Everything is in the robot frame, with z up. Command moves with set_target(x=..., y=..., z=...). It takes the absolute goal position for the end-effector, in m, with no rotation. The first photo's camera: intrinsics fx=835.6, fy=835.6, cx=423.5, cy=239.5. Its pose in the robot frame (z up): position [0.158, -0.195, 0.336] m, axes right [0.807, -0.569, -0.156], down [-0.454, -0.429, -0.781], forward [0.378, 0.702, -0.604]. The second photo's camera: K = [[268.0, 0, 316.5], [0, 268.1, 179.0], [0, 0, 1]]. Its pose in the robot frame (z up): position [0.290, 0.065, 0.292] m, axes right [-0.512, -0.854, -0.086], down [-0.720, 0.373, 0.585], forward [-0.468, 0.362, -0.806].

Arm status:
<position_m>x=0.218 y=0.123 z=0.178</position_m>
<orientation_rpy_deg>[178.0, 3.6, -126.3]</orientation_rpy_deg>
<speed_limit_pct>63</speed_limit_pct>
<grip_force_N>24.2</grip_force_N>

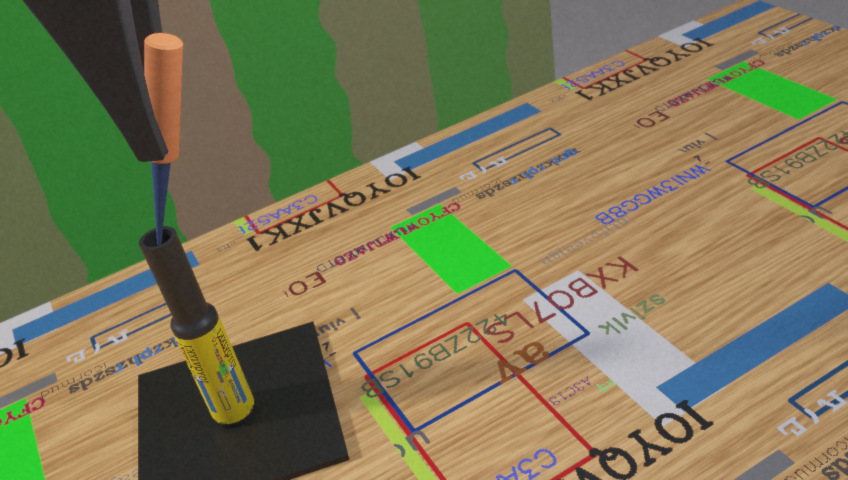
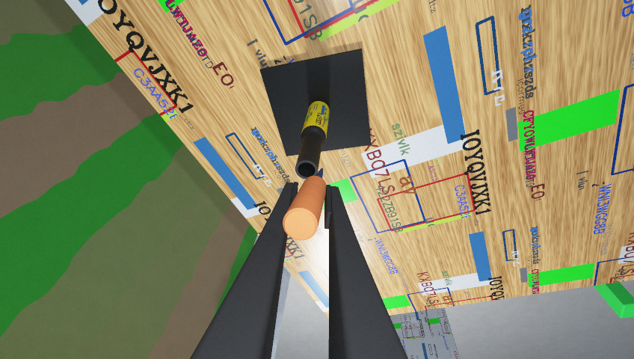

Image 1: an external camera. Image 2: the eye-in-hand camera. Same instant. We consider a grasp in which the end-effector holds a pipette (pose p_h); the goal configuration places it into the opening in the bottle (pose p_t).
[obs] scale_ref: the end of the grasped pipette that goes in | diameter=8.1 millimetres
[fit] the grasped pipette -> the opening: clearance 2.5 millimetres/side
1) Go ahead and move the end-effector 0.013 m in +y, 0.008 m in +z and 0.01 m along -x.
set_target(x=0.208, y=0.136, z=0.186)
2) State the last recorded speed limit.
63%
